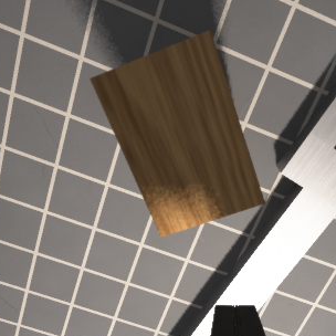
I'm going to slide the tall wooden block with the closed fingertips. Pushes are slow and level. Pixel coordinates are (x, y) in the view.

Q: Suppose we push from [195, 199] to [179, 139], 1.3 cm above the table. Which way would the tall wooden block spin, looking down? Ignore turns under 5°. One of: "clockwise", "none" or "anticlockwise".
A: clockwise
